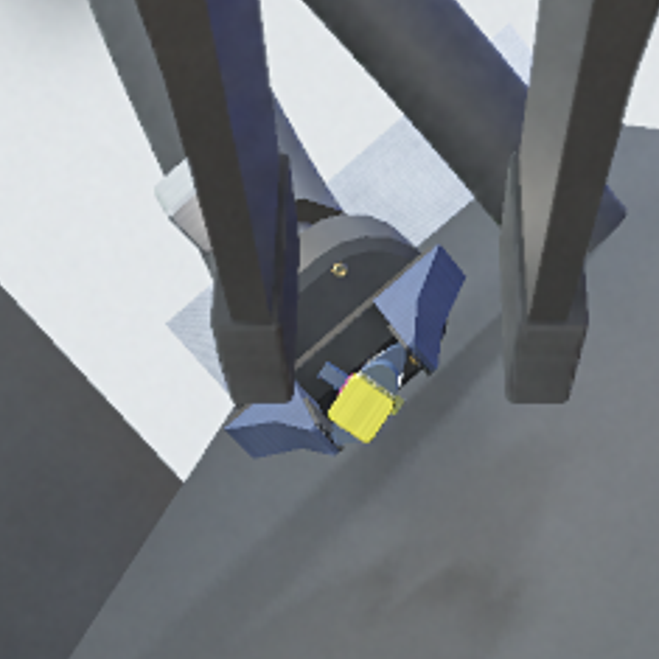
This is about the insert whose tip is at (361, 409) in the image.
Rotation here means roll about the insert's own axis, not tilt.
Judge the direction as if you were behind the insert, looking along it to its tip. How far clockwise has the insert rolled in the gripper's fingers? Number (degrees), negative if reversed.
15
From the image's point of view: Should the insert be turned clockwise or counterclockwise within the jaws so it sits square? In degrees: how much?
15° clockwise
